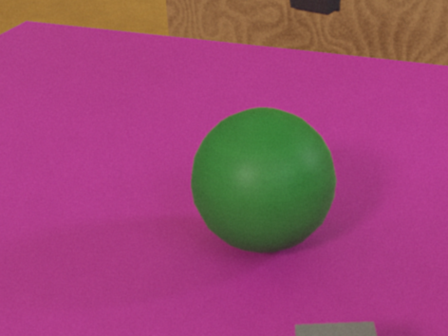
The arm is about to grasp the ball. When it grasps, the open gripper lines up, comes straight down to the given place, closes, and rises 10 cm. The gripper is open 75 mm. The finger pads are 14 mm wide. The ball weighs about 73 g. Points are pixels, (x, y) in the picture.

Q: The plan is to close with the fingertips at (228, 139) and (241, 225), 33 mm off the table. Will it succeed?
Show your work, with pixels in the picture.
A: Way in: clear.
The fingers overlap it by 27 mm from their tips.
Width at the pads: 59 mm
Once gripped, the pads press on it about 15° from head-on.
Weight: about 73 g
Center of mass: (263, 180), 13 mm horizontally from the middle of where it's gripped
The pads can hold that.
Answer: Yes.
